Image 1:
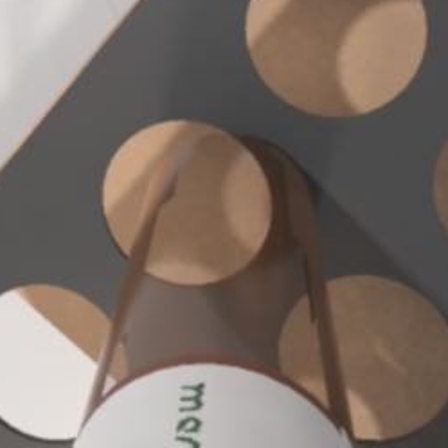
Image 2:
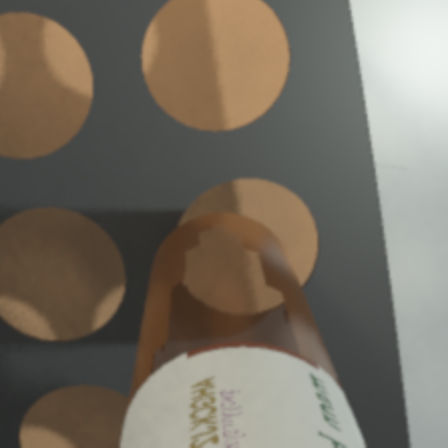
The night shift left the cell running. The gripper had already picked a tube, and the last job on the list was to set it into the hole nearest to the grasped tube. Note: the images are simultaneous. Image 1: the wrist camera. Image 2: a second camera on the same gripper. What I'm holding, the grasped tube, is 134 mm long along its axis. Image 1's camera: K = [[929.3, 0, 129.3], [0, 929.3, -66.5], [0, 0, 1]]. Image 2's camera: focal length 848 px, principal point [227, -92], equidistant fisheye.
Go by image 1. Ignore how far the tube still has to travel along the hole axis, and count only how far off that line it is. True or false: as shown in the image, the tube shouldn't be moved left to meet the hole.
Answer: False

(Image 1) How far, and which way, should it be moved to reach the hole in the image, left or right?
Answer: 7.1 mm left

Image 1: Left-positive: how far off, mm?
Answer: -7.1 mm

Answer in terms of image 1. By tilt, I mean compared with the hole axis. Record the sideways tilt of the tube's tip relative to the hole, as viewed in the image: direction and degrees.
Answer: Left, 3.1°

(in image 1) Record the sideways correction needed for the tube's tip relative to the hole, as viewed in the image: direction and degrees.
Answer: Right, 3.1°
